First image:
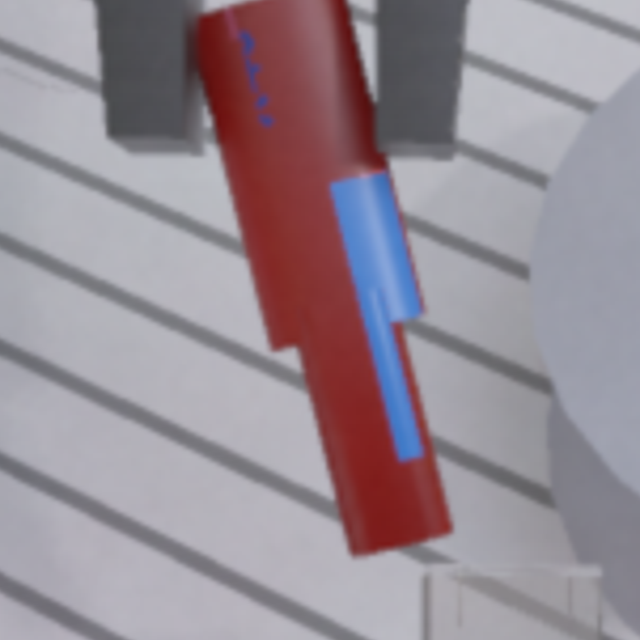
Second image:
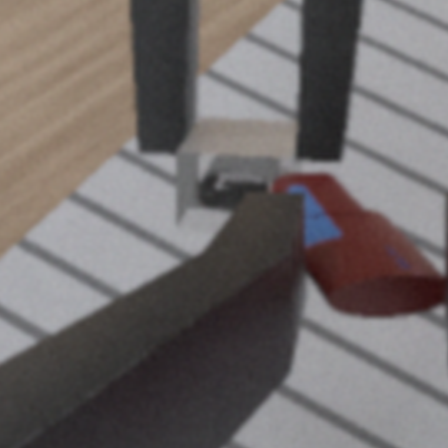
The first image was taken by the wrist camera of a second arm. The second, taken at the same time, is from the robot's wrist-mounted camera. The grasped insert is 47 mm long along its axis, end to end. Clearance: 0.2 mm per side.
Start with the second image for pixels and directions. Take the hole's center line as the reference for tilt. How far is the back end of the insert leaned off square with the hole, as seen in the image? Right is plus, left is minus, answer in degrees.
14.8°
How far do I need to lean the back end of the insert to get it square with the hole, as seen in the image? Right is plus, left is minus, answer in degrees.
-14.8°
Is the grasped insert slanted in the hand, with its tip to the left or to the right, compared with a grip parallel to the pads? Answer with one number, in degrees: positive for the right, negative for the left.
-14.8
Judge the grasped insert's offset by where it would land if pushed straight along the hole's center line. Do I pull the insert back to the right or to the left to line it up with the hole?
left
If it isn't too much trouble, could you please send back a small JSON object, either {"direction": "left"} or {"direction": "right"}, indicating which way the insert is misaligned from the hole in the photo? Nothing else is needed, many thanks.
{"direction": "right"}
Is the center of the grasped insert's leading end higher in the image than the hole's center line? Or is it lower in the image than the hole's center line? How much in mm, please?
Higher, 1.1 mm
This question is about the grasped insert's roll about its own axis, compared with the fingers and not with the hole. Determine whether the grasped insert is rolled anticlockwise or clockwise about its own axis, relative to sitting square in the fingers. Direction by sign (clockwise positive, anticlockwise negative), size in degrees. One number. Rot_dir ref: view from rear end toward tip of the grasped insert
0.0
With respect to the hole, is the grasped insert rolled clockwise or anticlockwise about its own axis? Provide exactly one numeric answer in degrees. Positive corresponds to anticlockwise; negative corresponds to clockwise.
2.6
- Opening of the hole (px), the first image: (513, 569)
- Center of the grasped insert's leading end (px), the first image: (402, 545)
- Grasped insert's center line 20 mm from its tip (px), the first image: (344, 315)
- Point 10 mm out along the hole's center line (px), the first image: (515, 453)
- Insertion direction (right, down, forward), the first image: [-0.01, 1.00, 0.09]
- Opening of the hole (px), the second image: (233, 194)
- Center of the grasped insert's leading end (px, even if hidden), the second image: (304, 189)
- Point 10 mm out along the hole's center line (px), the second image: (224, 213)
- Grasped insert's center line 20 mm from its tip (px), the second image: (337, 229)
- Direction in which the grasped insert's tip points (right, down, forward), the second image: [-0.25, -0.20, 0.95]
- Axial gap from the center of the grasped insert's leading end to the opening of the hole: 2.0 mm
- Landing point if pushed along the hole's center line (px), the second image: (305, 186)
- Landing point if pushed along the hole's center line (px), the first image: (402, 569)
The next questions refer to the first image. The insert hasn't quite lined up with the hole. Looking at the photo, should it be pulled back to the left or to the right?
It should be pulled back to the right.
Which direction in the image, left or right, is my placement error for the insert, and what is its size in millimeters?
Left, 9.5 mm
